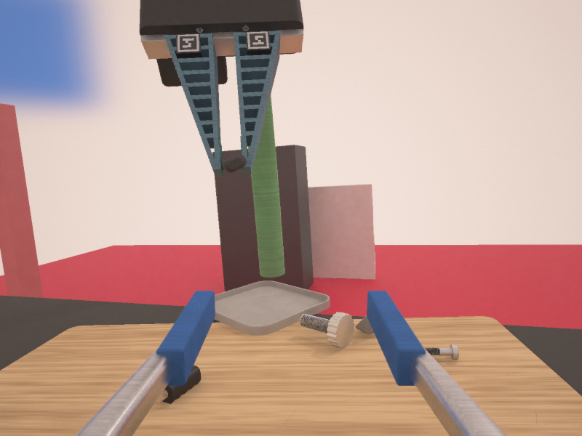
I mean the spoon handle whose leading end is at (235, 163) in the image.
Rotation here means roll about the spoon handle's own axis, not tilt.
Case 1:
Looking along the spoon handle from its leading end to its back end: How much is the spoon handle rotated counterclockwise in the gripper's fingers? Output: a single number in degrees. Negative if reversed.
22
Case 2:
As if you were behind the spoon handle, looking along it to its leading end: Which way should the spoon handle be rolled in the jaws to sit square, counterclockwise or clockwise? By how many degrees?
22° counterclockwise
